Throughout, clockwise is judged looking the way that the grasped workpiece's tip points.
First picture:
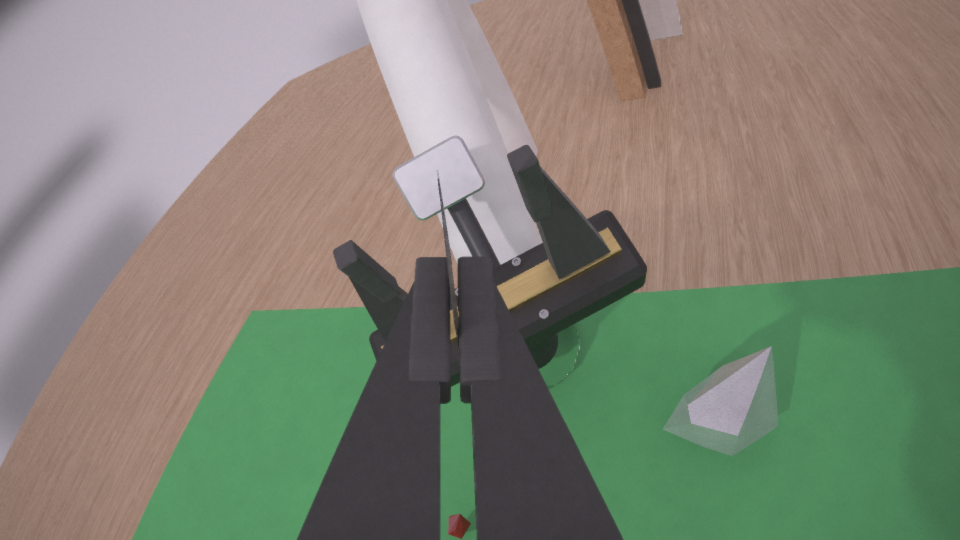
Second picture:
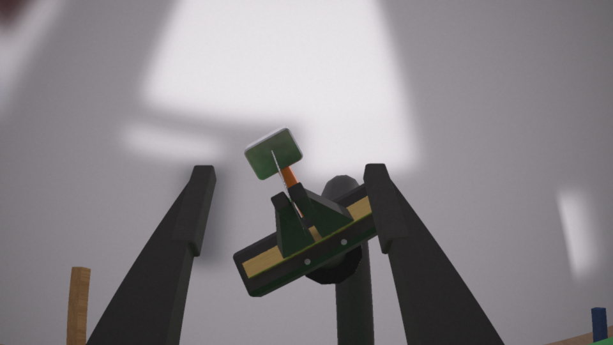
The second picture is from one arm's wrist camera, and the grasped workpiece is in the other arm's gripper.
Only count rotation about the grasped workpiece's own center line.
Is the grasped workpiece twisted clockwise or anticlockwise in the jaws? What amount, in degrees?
anticlockwise, 6 degrees
